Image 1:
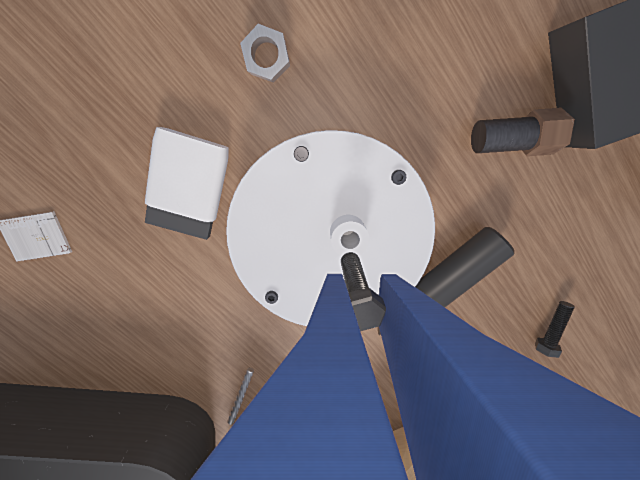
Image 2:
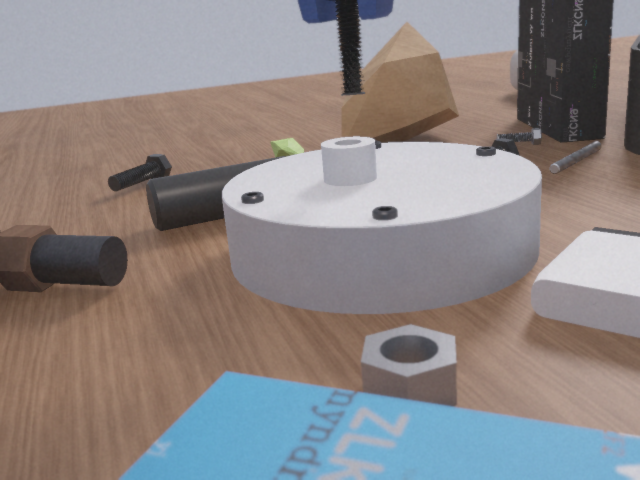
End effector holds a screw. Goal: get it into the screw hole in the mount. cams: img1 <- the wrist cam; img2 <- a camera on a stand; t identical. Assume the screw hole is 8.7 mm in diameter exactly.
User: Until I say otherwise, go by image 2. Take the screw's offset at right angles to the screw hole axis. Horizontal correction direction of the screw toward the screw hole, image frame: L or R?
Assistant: L
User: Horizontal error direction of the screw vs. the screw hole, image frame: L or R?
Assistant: R
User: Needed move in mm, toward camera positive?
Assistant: 3 mm
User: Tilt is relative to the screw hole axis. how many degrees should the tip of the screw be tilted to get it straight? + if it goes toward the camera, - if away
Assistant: -8°
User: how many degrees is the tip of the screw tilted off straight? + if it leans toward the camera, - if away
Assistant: +8°
